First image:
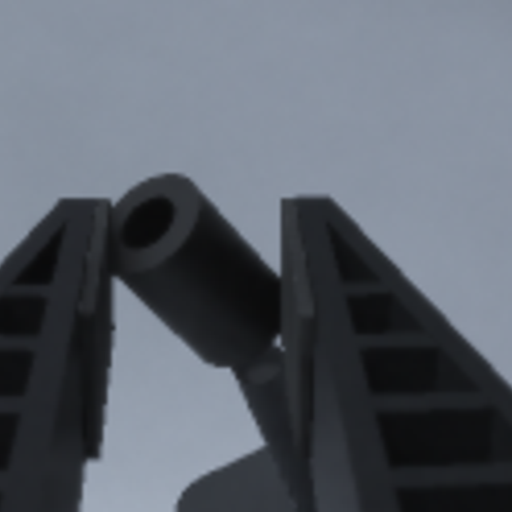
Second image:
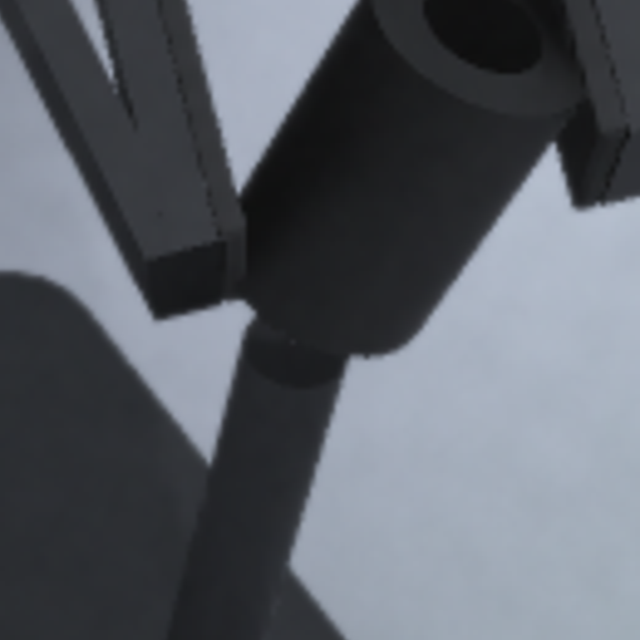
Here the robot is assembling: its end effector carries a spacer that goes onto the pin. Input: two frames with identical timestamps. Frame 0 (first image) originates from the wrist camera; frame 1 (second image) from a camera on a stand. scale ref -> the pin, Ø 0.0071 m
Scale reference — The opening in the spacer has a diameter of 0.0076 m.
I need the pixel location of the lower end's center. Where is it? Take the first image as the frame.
x=242, y=320
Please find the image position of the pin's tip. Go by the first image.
x=257, y=362
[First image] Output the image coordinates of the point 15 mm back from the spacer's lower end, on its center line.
x=179, y=255
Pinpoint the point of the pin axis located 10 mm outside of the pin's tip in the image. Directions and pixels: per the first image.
x=238, y=316
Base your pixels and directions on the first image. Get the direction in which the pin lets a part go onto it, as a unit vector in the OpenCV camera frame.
[0.25, 0.75, 0.61]
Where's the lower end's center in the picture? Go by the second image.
x=320, y=274
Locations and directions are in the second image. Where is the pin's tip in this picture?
x=296, y=346
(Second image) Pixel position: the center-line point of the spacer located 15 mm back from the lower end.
x=428, y=110
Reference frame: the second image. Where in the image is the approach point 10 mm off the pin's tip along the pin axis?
x=323, y=246
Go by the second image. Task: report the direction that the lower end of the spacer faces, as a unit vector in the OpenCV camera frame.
[-0.27, 0.58, 0.77]
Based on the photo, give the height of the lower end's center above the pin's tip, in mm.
8.2
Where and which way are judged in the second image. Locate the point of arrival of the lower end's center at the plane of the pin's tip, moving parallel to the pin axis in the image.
x=298, y=355
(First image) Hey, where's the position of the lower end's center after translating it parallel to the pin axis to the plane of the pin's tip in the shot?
x=257, y=357
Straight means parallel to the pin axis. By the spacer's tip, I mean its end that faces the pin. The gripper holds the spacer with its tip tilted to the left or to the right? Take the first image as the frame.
The tip is tilted to the right.
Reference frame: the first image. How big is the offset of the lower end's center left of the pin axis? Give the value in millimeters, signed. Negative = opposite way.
-0.2
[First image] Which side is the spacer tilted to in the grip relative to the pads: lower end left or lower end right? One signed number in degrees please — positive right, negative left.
31
